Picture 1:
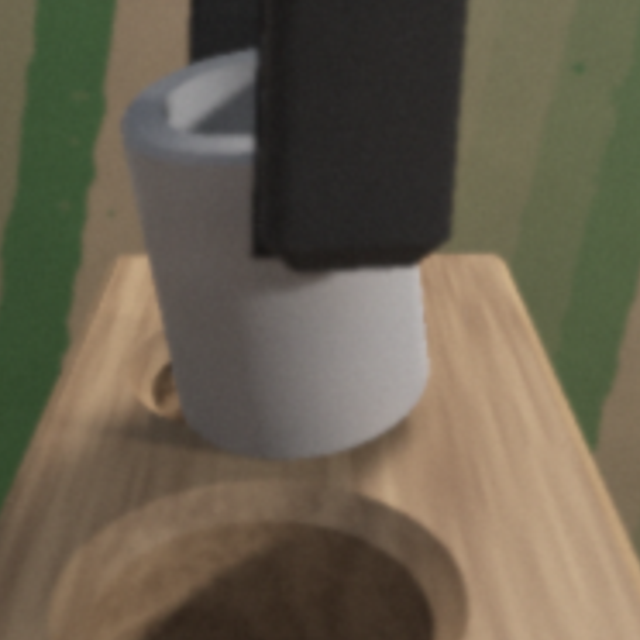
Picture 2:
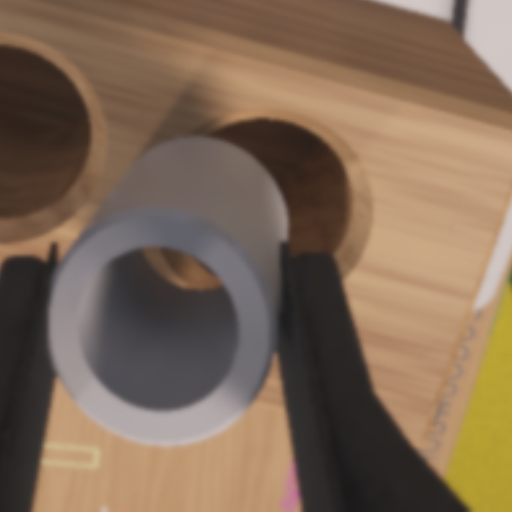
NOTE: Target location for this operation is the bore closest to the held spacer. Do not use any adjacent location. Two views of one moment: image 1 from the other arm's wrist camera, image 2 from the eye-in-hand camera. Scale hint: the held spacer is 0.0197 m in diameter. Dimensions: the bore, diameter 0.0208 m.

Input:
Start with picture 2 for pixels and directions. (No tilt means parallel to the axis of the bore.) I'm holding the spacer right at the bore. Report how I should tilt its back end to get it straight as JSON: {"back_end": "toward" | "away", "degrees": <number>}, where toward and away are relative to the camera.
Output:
{"back_end": "away", "degrees": 10}
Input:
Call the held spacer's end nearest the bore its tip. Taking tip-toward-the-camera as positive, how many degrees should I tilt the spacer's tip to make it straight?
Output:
10 degrees
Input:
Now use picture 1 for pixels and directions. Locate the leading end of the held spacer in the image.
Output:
(303, 375)
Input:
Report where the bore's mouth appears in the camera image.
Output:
(274, 362)
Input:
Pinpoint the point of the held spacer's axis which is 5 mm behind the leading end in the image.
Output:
(294, 322)
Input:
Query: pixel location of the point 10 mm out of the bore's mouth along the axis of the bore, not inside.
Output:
(272, 251)
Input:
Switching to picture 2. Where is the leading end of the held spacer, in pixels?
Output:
(197, 226)
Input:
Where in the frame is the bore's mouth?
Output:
(263, 212)
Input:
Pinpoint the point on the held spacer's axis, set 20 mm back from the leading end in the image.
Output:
(166, 307)
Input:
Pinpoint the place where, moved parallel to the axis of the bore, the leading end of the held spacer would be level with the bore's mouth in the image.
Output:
(198, 216)
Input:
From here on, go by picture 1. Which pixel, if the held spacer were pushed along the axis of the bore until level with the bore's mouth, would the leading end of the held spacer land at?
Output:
(303, 400)
